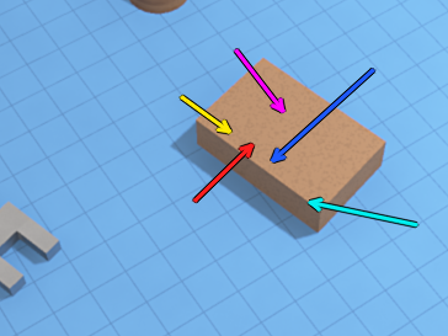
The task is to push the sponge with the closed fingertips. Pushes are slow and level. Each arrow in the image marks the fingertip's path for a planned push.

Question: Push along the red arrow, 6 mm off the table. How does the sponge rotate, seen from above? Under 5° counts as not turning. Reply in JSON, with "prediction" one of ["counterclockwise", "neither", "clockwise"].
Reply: {"prediction": "clockwise"}
